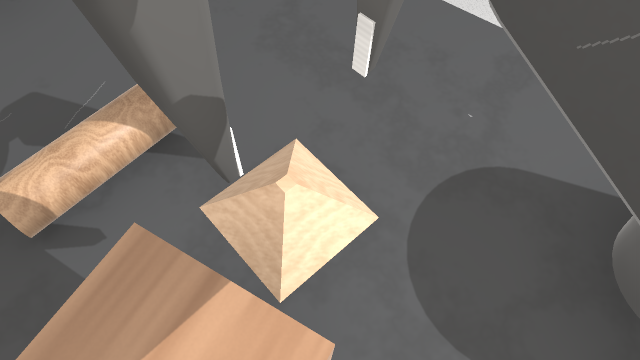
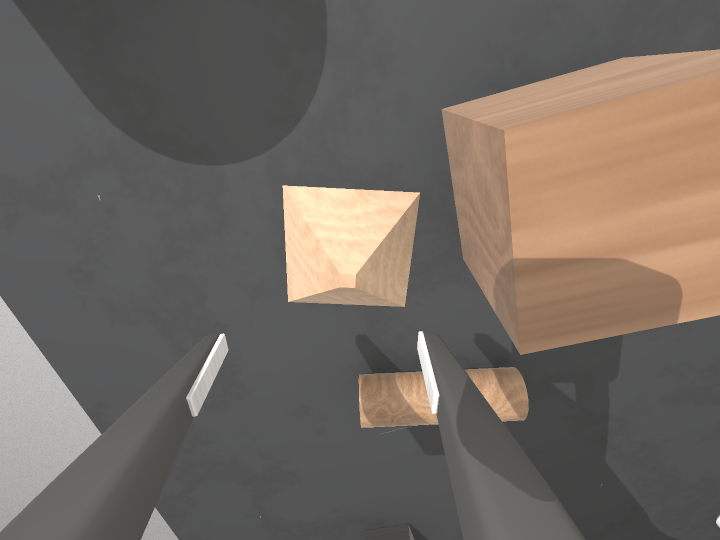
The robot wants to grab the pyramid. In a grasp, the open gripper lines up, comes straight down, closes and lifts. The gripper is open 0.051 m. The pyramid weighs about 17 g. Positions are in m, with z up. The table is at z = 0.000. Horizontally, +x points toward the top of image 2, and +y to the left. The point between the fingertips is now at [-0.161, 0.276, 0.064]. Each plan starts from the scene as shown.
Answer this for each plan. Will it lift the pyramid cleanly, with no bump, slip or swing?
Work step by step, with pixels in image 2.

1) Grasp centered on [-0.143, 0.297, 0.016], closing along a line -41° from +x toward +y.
Open fingertips: [234, 264] and [316, 162]
Their height above the table: 0.016 m
Way in: clear.
Between the pads: nothing. They close 0.012 m short of it.
Answer: No

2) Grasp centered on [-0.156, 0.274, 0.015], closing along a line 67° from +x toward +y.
Open fingertips: [272, 226] and [397, 272]
Their height above the table: 0.015 m
Way in: clear.
The fingers overlap it by 0.010 m from their tips.
They meet a corner or a slope.
That's too steep for friction to hold.
Answer: No
